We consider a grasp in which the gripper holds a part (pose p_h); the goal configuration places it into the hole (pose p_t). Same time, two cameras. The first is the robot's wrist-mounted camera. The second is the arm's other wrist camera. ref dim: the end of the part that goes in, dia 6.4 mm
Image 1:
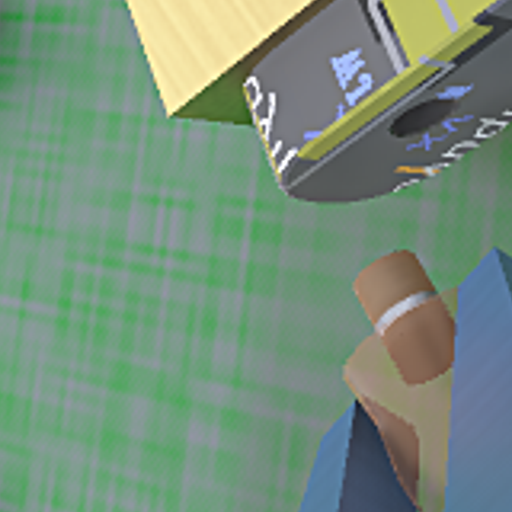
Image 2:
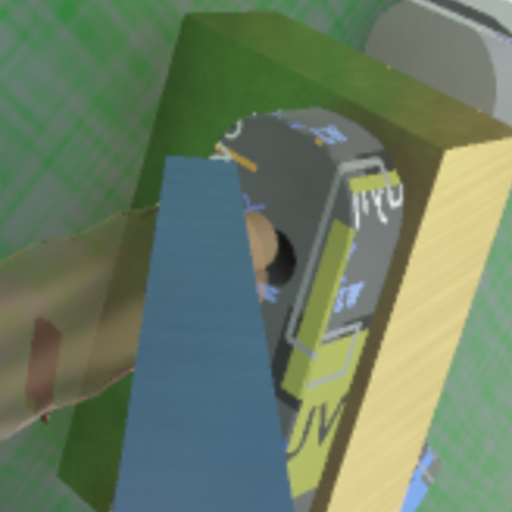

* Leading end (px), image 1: (383, 270)
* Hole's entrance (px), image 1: (424, 117)
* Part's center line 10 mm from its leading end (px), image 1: (436, 363)
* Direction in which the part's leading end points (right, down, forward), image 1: [-0.49, -0.73, 0.47]
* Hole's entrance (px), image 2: (272, 257)
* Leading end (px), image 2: (256, 238)
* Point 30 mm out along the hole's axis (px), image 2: (92, 303)
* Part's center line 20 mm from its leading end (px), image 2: (122, 294)
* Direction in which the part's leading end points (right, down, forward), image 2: [0.68, -0.12, 0.72]
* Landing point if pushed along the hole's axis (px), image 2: (322, 222)
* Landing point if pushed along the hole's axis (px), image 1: (335, 153)
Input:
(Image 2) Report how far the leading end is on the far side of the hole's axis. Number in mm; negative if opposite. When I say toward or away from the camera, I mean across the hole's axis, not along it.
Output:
-8.6
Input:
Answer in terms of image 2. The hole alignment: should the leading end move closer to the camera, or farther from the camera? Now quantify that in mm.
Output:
8.6 mm farther
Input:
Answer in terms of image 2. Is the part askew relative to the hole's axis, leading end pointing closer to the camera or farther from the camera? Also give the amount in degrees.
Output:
5.1° closer
